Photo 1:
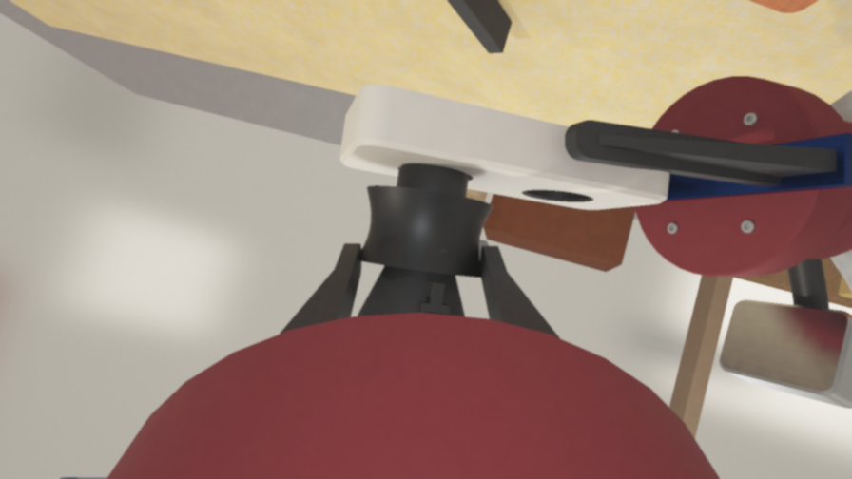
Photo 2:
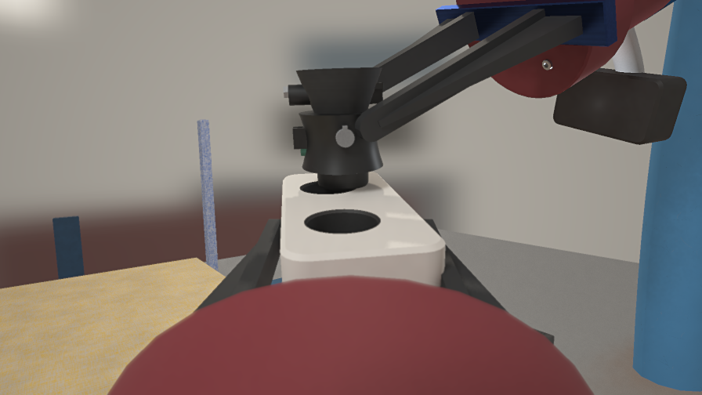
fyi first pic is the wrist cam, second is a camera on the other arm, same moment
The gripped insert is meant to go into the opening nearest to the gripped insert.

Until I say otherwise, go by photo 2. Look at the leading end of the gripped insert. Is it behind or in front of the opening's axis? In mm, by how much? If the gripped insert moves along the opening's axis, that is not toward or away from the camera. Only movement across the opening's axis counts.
behind, 3.3 mm
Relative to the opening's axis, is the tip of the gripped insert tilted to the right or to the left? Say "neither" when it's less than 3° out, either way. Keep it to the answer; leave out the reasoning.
neither
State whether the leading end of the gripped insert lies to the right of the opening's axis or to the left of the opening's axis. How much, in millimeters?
right, 6.5 mm
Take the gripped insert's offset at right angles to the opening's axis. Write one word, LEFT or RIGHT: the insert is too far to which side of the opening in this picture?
RIGHT
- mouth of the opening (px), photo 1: (435, 173)
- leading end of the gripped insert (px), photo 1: (434, 170)
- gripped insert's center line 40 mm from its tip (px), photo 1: (416, 294)
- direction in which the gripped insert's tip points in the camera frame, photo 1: [0.14, -0.99, 0.02]
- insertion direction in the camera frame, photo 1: [0.13, -0.99, 0.04]
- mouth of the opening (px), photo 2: (328, 186)
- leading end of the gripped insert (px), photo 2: (343, 184)
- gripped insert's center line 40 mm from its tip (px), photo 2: (339, 91)
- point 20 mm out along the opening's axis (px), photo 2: (327, 141)
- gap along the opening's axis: 0.3 mm
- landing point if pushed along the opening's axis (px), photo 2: (343, 184)
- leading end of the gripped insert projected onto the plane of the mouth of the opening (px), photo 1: (434, 169)
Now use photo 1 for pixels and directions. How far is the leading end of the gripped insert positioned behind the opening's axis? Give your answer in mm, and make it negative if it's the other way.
-7.2
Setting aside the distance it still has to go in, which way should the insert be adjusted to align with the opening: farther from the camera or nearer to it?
Farther
